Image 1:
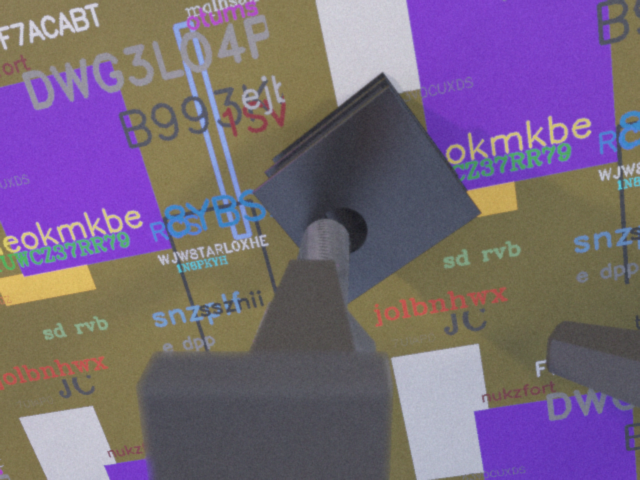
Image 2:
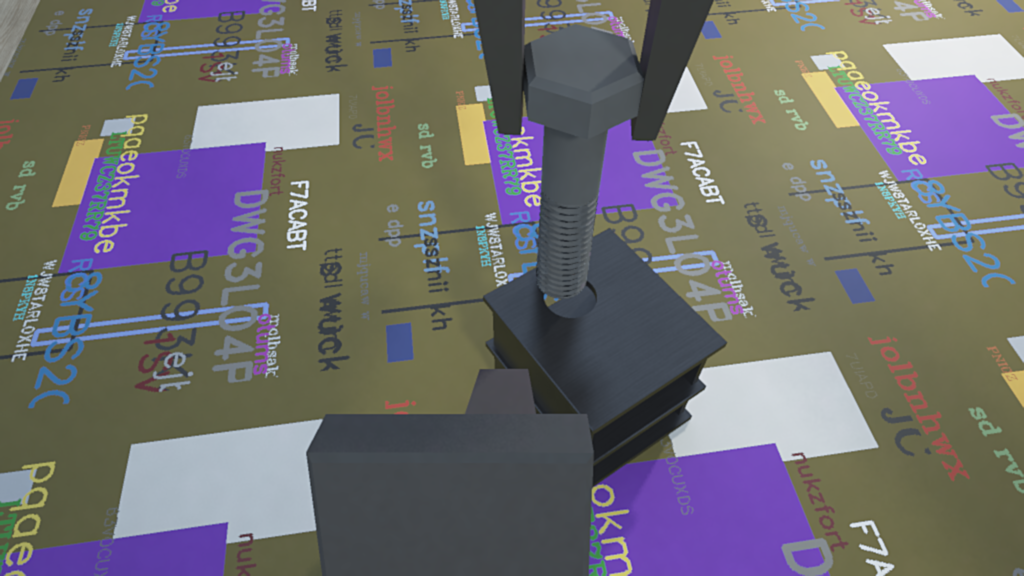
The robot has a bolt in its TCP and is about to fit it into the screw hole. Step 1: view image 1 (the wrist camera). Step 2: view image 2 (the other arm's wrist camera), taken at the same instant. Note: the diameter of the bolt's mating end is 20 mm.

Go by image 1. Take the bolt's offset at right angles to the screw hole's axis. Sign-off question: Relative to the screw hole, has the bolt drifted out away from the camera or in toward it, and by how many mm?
Out away from the camera, 5 mm
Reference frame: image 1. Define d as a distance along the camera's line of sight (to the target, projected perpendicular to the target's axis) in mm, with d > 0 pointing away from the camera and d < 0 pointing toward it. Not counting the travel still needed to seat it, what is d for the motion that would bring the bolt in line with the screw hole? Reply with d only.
-5
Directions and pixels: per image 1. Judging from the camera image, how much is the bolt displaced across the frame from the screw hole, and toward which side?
6 mm toward the left
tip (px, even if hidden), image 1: (326, 240)
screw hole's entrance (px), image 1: (342, 231)
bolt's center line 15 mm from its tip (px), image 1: (324, 254)
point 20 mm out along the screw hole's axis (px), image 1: (341, 248)
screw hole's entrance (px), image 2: (570, 296)
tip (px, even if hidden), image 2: (560, 279)
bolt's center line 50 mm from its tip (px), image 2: (570, 187)
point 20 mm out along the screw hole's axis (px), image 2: (574, 263)
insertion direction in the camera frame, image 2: [0.00, 0.60, 0.80]
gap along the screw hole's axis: 1 mm
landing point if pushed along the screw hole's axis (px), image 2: (560, 281)
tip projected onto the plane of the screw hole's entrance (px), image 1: (326, 239)
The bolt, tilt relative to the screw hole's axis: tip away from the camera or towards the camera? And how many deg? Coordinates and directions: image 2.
0 degrees
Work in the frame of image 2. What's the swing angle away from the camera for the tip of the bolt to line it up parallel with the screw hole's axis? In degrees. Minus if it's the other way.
0
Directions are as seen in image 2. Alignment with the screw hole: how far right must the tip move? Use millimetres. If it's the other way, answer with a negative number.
4
